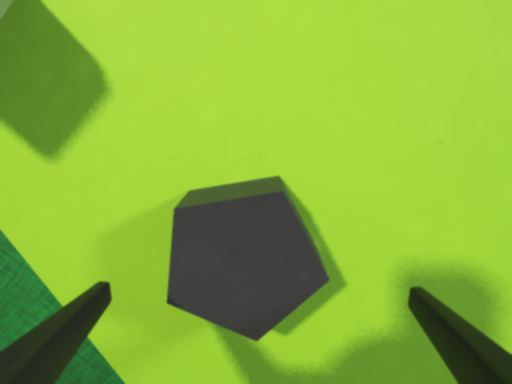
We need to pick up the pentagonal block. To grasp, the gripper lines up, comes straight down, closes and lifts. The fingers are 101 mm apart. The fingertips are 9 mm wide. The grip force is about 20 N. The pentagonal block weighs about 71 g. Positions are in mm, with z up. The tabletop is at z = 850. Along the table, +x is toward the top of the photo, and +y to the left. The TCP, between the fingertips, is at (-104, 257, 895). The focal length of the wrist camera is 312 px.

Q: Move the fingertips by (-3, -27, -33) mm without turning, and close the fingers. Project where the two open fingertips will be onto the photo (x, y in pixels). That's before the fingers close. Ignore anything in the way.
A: (207, 255) and (436, 258)

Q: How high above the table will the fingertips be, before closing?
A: 12 mm

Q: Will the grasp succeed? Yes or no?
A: No
